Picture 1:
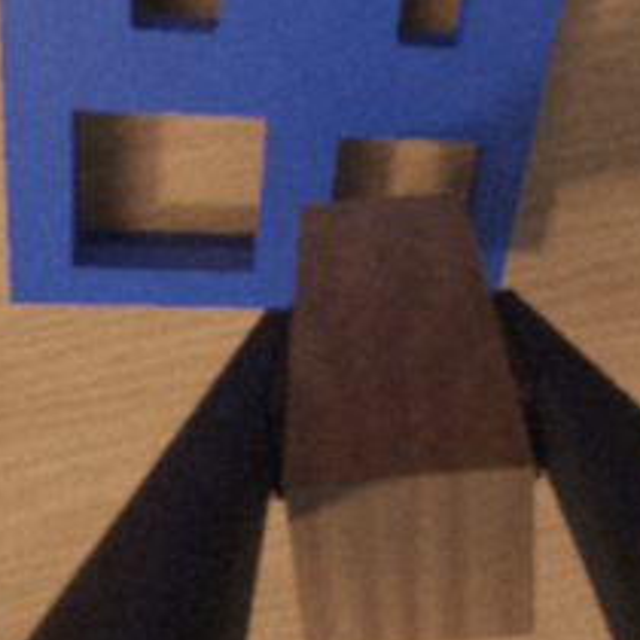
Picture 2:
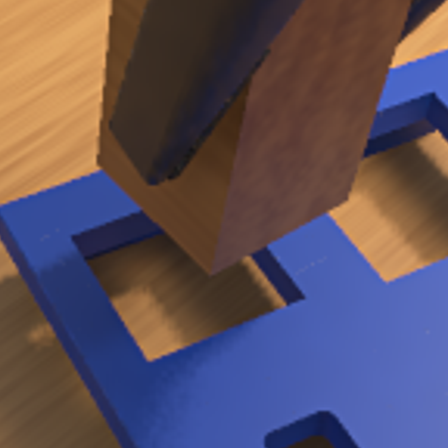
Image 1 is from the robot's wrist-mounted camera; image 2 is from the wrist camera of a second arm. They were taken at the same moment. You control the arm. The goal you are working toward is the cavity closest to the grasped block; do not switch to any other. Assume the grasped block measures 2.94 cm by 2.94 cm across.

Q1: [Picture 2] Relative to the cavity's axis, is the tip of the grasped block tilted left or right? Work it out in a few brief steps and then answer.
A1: Tip at (221, 183)
10 mm back along its center line: (229, 139)
If it were straight, that would be at (226, 140)
The difference has a component of 3.6 px right
At about 6.36 px/mm, that's 3.6 / 6.36 = 0.6 mm
Its tail end leans asin(0.6 / 10) = 3° that way, so its tip points left
So: left
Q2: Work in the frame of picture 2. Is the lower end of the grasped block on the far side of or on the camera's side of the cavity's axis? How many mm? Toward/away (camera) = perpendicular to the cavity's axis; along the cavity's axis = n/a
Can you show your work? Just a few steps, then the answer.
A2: Picture 2: tip at (221, 183), cavity at (185, 266)
Picture 1: tip at (385, 264), cavity at (403, 204)
Let g be the gap along the axis, d the offset away from picture 2's camera, and s the offset to the right in picture 2
s ≈ 4.5 mm
In picture 2 it looks 14.3 mm out along the axis: 0.64 g + 0.77 d - 0.01 s = 14.3
In picture 1 it looks -5.9 mm across the axis (right is positive): -0.8 d - 0.6 s = -5.9
Solving: g = 17.6 mm, d = 4.0 mm
So: far side, 4.0 mm
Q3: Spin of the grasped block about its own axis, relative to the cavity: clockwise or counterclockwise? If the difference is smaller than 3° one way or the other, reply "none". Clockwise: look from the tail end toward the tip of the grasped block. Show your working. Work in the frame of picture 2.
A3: Across its tip, its midline runs from (165, 132) to (280, 238)
Matched to the cavity, that would run from (178, 127) to (267, 244)
So it's rolled about 10° counterclockwise
So: counterclockwise
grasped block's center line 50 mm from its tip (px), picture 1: (410, 521)
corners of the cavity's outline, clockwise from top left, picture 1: (337, 136), (487, 143), (463, 266), (322, 262)
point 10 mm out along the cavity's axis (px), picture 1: (411, 235)
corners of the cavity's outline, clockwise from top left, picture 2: (69, 236), (217, 182), (306, 298), (148, 361)
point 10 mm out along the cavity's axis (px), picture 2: (189, 228)
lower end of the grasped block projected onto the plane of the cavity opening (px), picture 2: (212, 251)
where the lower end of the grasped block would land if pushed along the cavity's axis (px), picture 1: (374, 206)
